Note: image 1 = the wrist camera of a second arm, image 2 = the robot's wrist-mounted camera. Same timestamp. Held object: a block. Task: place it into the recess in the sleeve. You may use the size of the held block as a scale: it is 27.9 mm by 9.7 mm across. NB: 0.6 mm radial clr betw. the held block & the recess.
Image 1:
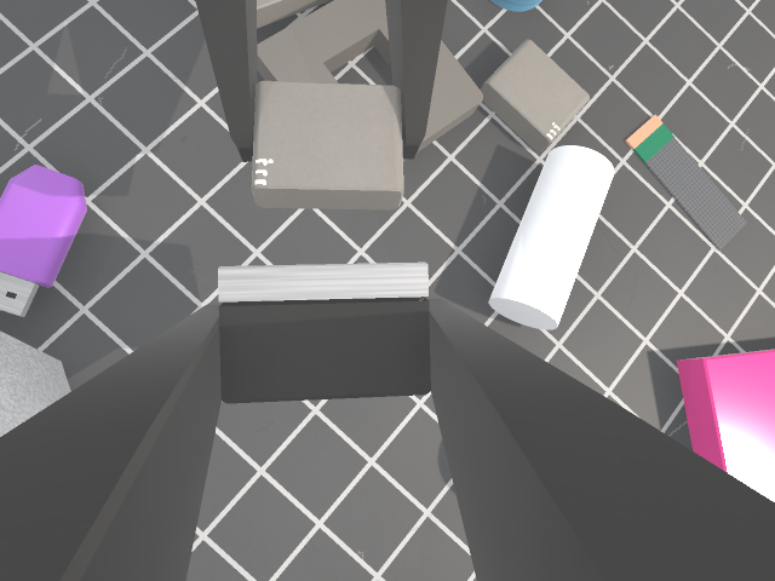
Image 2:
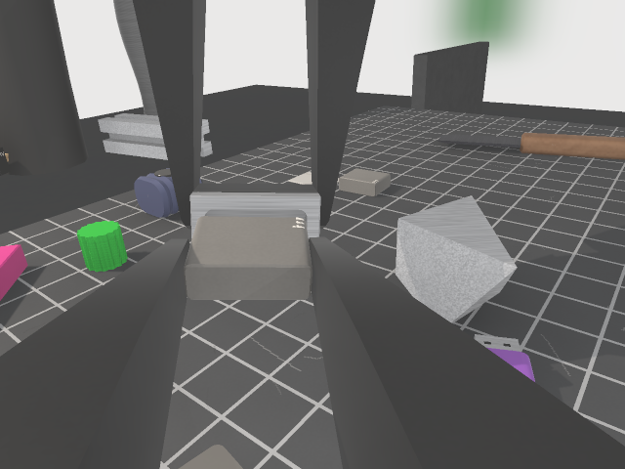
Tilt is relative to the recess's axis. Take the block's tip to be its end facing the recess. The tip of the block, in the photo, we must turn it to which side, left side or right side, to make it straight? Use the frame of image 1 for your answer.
right
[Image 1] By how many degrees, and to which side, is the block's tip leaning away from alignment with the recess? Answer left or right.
2 degrees, left
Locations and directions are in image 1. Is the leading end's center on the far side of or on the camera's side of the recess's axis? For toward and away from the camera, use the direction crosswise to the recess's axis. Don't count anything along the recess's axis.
camera's side
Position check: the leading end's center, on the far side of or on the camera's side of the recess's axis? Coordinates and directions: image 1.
camera's side
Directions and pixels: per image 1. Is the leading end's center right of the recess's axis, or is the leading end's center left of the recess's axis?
right
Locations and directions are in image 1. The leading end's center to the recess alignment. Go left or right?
left
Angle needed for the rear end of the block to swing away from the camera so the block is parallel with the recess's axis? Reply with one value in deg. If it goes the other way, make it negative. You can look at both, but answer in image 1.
-16
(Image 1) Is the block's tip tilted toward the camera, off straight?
Yes.
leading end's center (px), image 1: [328, 199]
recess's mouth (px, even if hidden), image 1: [324, 265]
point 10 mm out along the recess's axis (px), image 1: [323, 213]
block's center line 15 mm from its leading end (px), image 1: [328, 128]
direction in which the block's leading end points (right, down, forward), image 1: [0.02, 0.97, -0.26]
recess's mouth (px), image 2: [256, 228]
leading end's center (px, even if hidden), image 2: [252, 232]
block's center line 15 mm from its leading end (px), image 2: [250, 265]
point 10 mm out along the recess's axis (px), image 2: [256, 237]
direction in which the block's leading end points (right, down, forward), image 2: [-0.07, -0.51, 0.86]
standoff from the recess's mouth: 12.4 mm
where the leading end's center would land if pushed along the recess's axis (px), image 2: [252, 221]
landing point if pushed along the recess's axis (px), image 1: [330, 265]
